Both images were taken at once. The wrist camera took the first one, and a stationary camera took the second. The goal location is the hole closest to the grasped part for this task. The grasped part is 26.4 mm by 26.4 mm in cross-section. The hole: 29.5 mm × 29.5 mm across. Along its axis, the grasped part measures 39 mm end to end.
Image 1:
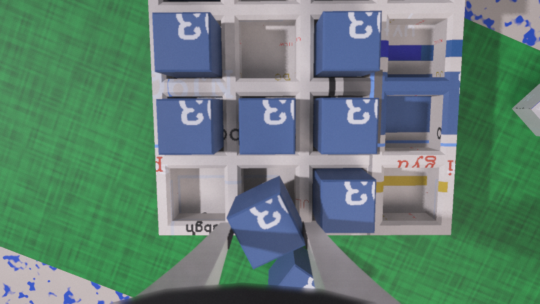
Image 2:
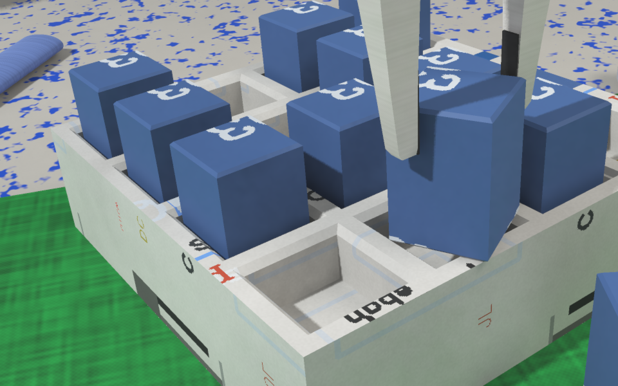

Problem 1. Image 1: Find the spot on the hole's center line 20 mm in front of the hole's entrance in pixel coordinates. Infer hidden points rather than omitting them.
[267, 205]
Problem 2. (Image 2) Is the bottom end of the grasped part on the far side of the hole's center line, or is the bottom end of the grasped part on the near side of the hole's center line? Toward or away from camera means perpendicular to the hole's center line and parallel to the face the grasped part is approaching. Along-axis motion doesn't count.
Near side
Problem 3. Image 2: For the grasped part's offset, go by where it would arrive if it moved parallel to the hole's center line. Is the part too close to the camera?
Yes.
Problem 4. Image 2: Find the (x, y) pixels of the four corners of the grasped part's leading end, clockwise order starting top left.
[428, 196], [514, 212], [485, 261], [394, 241]
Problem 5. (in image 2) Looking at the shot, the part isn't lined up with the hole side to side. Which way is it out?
Right
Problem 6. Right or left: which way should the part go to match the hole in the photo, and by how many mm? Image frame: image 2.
Left, 4 mm
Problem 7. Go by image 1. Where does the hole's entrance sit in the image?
[268, 195]
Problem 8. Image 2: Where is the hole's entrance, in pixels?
[439, 218]
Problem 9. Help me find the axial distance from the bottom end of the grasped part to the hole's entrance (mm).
0 mm
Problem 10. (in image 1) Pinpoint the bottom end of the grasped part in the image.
[268, 206]
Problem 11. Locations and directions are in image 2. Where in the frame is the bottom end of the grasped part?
[455, 226]
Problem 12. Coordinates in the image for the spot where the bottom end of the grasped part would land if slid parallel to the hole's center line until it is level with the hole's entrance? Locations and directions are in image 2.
[455, 227]
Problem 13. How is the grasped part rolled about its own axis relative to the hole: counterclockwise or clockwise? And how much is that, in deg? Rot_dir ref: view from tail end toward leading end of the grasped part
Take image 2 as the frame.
Counterclockwise, 26°
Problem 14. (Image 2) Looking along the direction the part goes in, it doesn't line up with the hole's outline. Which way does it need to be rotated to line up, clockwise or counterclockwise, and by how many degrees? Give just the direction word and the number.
clockwise 26
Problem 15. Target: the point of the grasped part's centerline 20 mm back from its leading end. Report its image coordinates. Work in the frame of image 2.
[455, 160]
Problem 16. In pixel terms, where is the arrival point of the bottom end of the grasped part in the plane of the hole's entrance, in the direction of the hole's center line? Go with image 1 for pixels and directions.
[268, 206]
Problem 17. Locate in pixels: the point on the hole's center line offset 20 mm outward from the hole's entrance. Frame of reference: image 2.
[439, 152]
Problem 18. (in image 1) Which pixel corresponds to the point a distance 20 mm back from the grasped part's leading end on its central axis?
[267, 218]
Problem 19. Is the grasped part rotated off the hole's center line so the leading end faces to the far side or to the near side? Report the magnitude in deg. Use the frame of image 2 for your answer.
0°
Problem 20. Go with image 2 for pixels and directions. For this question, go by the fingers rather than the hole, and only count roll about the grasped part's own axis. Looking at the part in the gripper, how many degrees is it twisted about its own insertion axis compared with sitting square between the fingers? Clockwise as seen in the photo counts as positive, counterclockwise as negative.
-26°
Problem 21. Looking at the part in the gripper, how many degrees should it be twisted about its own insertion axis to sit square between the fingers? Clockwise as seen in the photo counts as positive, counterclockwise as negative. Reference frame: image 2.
26°
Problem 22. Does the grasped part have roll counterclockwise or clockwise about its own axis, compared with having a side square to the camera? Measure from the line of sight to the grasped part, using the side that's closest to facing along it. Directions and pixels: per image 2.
Clockwise
